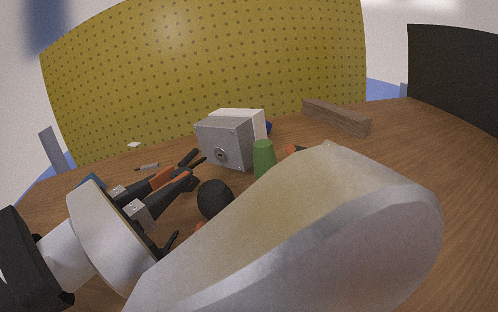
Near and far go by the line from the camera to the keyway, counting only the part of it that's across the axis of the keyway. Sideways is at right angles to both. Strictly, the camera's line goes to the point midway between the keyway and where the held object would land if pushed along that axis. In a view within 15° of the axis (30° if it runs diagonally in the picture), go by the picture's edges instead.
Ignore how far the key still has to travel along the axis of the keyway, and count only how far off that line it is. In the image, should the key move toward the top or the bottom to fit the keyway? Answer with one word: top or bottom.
bottom

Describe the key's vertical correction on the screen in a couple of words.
Move it down

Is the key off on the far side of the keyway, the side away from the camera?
No

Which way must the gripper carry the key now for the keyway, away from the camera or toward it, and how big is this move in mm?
Away from the camera, 8.0 mm.

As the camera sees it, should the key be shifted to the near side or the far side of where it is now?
the far side
